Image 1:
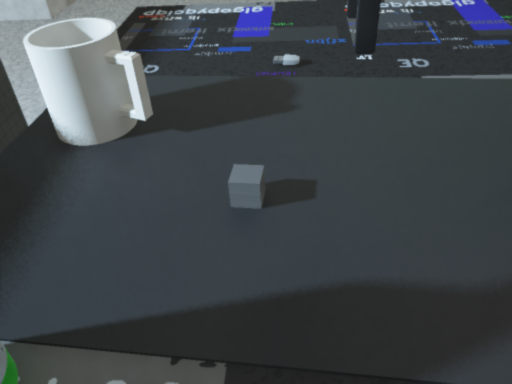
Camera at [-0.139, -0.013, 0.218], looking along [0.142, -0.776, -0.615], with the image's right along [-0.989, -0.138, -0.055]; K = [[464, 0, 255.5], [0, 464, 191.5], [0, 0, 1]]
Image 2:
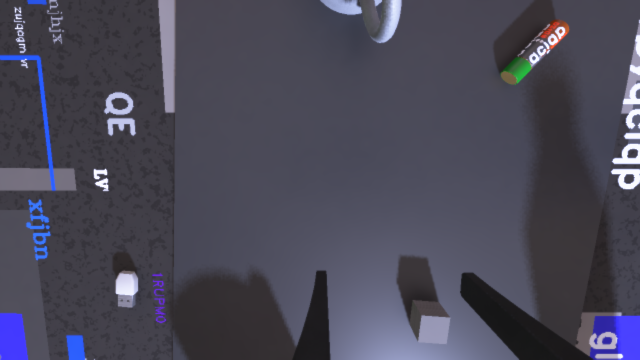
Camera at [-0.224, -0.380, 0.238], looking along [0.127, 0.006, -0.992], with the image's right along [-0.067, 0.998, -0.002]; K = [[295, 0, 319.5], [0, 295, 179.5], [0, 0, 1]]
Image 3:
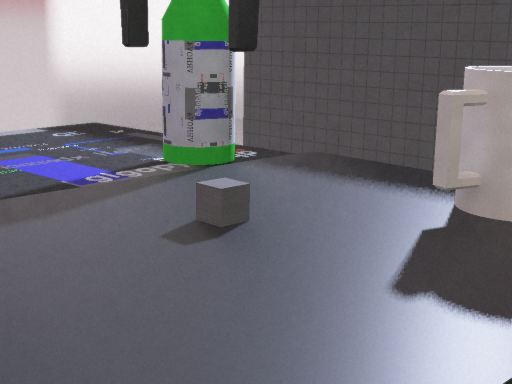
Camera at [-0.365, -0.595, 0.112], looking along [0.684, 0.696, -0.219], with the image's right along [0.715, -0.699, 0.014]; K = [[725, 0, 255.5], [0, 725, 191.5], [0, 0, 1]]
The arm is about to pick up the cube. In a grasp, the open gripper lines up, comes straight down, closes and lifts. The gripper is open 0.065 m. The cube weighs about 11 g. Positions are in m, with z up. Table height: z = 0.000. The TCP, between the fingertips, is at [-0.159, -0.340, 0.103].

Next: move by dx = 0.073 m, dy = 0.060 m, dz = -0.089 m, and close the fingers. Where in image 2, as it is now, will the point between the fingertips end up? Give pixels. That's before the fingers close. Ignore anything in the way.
[431, 321]

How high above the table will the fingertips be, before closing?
0.014 m

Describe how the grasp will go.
It's held firmly, and lifts cleanly.

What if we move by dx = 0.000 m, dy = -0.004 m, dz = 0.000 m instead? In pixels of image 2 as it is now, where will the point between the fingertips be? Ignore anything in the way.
[384, 281]

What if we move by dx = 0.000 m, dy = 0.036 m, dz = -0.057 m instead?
[426, 246]

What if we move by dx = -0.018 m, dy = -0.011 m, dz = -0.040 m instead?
[362, 222]

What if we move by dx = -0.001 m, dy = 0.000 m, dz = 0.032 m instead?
[414, 319]

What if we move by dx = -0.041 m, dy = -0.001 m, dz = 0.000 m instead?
[400, 198]

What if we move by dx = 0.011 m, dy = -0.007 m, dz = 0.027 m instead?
[389, 339]

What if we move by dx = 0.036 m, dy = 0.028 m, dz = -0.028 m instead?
[422, 320]
